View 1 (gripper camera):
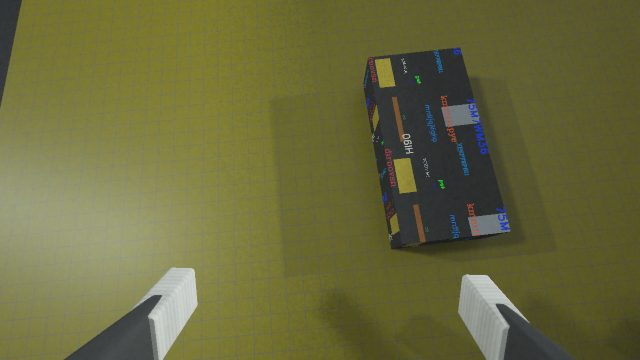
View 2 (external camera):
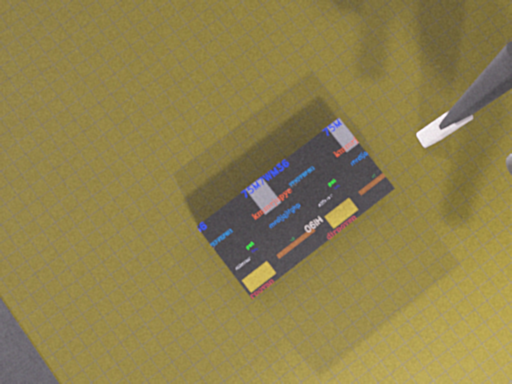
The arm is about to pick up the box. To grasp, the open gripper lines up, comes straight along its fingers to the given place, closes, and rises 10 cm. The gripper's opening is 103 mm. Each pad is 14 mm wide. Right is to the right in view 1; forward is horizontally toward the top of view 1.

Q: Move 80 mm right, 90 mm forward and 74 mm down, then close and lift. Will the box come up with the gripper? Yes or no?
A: Yes

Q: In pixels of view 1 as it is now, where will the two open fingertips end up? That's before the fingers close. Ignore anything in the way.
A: (368, 145) and (523, 147)

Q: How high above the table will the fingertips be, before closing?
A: 7 mm
